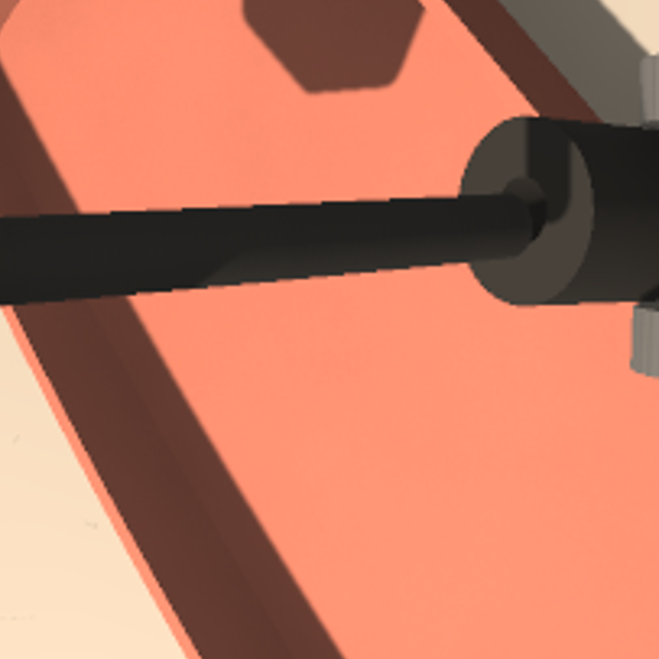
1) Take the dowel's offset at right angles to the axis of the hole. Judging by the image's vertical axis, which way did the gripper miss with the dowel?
Down
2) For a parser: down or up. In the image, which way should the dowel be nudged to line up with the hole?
up
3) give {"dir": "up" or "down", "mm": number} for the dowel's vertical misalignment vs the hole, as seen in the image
{"dir": "down", "mm": 1.1}
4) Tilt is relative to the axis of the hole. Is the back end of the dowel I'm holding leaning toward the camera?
Yes.
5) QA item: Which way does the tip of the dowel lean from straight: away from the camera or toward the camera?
The tip leans 3.9° away from the camera.
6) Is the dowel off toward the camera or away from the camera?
toward the camera
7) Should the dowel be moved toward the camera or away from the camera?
away from the camera
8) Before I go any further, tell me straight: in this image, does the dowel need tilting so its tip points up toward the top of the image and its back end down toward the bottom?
No
